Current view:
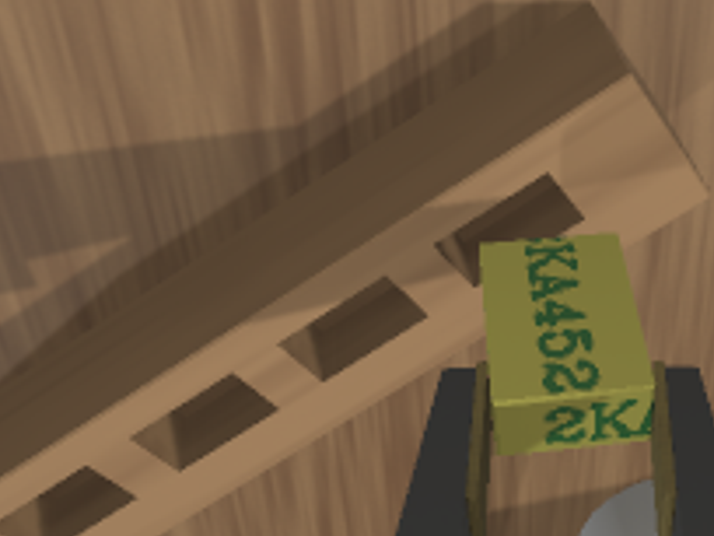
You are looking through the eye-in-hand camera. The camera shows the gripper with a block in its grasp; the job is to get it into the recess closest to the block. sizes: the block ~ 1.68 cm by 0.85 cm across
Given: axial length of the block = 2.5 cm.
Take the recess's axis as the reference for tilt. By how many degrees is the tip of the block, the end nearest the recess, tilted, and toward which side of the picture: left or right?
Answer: 5.3° to the right
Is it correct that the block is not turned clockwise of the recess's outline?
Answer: No
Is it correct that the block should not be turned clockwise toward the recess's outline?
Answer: Yes
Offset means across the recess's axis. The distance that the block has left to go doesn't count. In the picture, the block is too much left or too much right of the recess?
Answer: Too much right
